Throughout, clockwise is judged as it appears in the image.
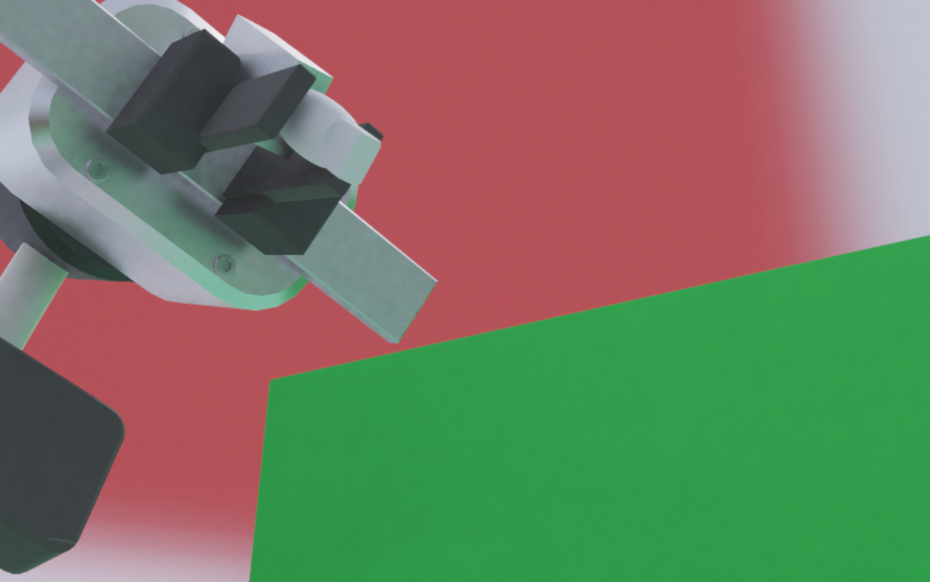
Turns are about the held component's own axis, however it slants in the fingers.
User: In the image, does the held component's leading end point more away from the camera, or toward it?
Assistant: Toward
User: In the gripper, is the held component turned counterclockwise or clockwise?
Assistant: Counterclockwise
